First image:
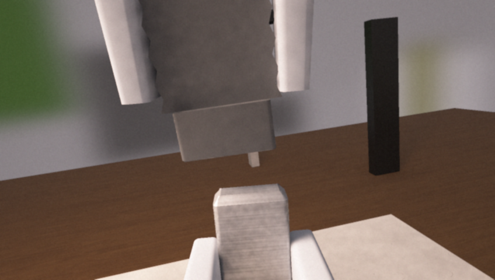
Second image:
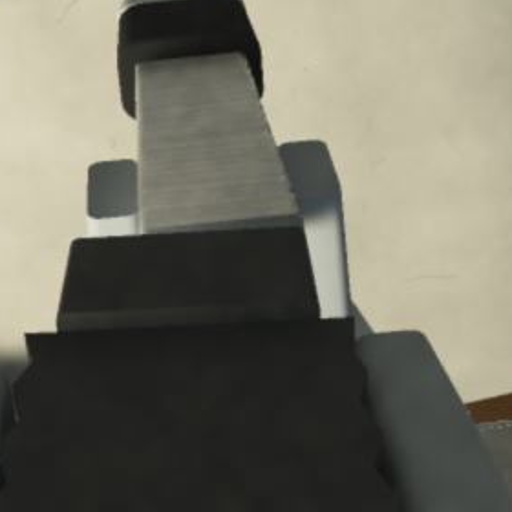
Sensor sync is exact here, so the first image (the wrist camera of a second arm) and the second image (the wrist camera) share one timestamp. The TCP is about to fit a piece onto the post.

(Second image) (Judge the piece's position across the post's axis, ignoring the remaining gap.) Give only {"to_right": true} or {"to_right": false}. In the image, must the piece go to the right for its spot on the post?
{"to_right": true}

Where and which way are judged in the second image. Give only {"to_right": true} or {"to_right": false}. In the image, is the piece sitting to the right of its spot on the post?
{"to_right": false}

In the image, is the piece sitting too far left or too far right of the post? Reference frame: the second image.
Left

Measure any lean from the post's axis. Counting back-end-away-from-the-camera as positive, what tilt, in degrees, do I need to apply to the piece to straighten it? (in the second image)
-4 degrees

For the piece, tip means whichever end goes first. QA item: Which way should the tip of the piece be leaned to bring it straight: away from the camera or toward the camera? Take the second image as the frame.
The tip should be leaned 4° away from the camera.

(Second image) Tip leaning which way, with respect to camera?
Toward the camera.

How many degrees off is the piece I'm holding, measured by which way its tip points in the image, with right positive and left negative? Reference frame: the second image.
4°

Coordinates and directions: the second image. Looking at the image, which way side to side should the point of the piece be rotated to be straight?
Left

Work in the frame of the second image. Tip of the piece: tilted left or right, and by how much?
Right by 4°

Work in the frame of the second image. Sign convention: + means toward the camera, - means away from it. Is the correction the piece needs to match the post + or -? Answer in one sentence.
The correction is -.

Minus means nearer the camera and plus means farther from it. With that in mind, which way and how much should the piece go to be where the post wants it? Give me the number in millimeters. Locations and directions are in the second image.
+4.5 mm
